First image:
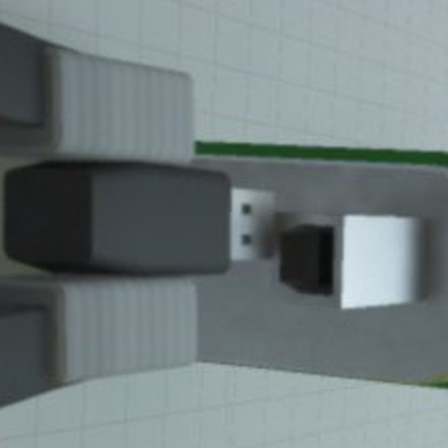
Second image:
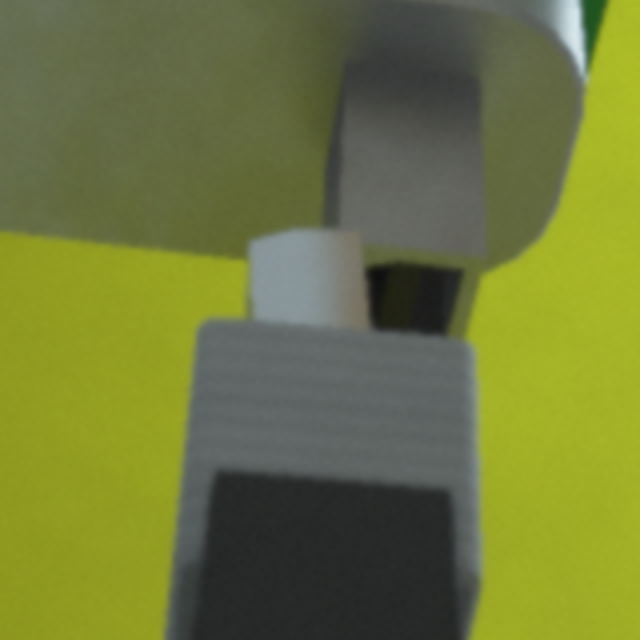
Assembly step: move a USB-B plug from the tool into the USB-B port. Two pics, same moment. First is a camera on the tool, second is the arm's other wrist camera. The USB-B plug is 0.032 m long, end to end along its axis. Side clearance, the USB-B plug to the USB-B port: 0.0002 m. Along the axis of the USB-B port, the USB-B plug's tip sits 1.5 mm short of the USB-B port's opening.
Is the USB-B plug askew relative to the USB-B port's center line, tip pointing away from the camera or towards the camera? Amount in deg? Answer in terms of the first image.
5° away

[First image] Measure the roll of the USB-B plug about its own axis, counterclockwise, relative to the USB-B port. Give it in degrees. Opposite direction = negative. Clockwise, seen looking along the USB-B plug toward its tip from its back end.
2

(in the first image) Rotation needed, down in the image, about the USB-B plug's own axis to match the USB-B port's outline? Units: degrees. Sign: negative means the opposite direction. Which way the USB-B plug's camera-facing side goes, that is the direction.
2

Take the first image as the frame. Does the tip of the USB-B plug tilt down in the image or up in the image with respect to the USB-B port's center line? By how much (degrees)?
1° down

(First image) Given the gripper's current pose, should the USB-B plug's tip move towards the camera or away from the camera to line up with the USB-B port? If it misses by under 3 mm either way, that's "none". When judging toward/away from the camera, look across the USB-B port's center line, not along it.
Towards
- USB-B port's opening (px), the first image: (306, 259)
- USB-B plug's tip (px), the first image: (247, 225)
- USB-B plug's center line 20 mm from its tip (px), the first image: (133, 219)
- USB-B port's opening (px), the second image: (399, 305)
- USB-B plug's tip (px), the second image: (299, 270)
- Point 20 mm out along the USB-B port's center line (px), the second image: (397, 533)
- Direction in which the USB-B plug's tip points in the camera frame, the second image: [-0.10, -0.59, 0.80]
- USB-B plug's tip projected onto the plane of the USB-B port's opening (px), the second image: (300, 255)
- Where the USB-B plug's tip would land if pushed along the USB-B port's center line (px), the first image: (255, 225)
